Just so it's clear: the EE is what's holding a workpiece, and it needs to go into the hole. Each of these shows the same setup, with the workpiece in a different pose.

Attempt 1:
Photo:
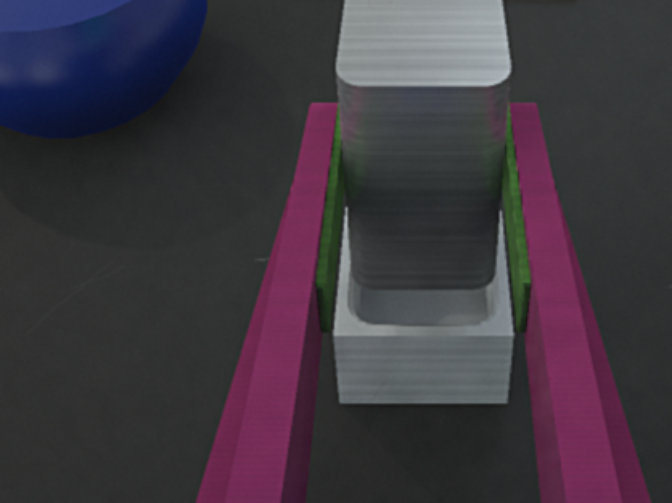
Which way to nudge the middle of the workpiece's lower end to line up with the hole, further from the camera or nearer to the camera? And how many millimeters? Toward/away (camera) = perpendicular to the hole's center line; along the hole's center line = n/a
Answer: 0.0 mm
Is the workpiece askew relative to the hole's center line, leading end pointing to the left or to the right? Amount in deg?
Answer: 0°
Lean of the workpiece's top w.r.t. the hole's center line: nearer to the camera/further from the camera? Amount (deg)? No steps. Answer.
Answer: 0°
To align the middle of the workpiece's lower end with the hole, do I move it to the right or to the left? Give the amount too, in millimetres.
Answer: 0.0 mm
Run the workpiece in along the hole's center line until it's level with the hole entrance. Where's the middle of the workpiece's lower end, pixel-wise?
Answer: (423,259)

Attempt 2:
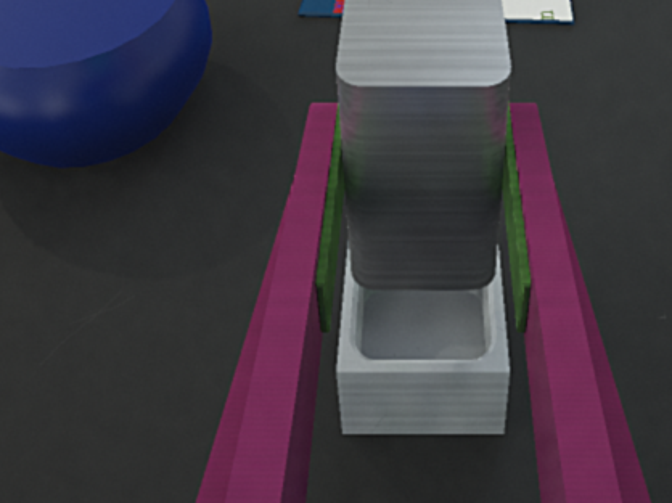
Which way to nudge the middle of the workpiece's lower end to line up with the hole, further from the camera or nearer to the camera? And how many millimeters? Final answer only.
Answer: 0.0 mm
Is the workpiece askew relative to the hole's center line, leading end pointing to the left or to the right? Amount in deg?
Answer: 0°
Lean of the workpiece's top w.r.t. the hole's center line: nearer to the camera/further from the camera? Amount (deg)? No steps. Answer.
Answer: 0°
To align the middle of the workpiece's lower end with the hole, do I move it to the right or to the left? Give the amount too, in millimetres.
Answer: left, 0.1 mm
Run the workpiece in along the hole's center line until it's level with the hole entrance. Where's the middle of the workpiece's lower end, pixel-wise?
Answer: (423,294)

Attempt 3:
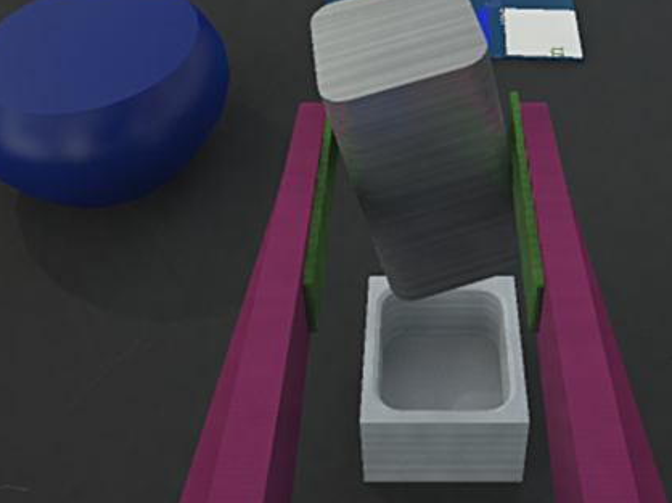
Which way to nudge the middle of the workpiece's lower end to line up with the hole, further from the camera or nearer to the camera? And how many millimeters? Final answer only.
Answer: nearer, 2.1 mm
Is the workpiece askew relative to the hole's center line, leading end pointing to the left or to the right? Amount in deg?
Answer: right, 12°
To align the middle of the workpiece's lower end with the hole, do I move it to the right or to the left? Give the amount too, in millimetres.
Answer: left, 0.8 mm
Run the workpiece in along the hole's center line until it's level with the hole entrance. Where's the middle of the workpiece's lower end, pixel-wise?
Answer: (447,333)

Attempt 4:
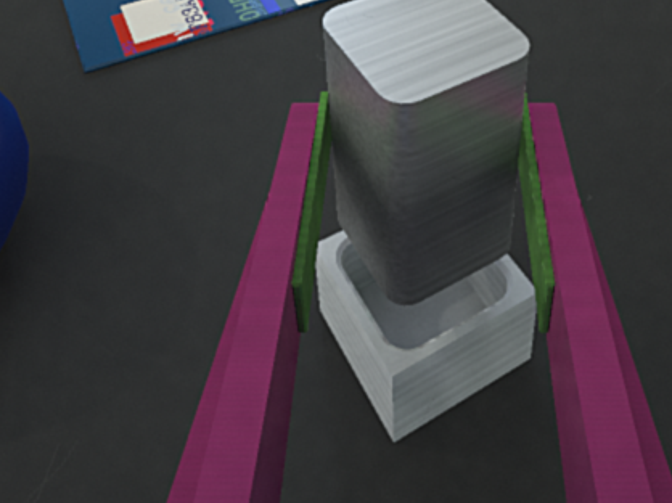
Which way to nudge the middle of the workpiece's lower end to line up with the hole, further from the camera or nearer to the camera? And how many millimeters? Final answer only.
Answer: 0.0 mm
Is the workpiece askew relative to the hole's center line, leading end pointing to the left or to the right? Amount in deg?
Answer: 0°
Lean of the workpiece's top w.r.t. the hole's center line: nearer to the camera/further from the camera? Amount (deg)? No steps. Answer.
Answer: 0°
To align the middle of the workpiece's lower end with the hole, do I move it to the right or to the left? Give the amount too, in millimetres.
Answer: 0.0 mm
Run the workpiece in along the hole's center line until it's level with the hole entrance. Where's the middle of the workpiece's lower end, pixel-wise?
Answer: (422,267)
